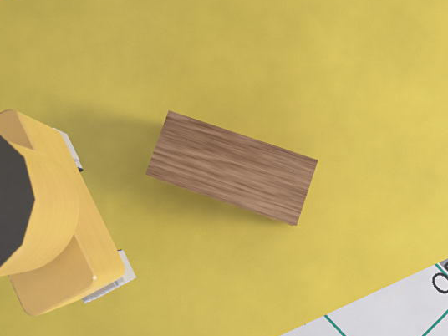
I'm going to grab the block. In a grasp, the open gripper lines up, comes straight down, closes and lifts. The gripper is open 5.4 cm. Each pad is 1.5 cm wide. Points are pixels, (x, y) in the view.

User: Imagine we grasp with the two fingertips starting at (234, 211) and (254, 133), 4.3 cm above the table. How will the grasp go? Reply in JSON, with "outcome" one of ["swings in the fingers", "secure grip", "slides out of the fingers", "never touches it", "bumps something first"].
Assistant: {"outcome": "secure grip"}
